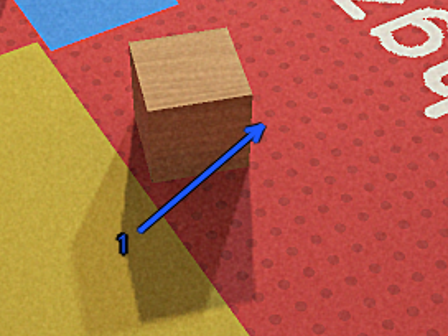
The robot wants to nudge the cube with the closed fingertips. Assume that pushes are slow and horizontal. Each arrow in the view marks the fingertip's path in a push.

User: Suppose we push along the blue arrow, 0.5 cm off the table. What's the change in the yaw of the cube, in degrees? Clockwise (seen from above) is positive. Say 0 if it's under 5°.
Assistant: -27
